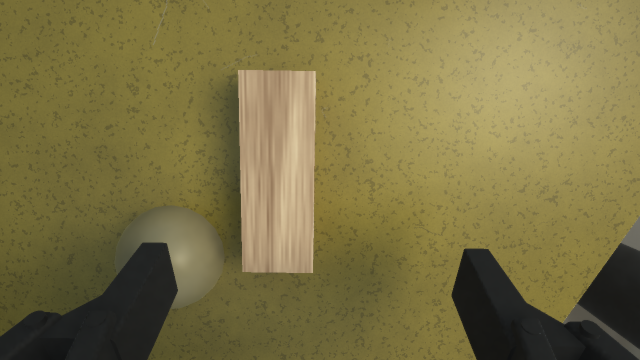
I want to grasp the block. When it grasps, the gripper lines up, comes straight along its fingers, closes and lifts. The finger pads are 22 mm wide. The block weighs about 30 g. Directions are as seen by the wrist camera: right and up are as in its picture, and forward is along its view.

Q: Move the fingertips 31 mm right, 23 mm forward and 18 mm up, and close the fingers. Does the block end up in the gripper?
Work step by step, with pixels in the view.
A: Open fingertips: (272, 210) and (512, 214)
Their height above the table: 13 mm
Way in: a finger hits the block at (249, 255).
Answer: No.

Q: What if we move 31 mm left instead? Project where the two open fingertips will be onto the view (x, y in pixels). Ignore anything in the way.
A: (82, 268) and (366, 273)

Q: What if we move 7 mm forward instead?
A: (180, 263) and (450, 268)

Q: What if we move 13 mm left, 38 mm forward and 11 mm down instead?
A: (176, 272) and (396, 276)
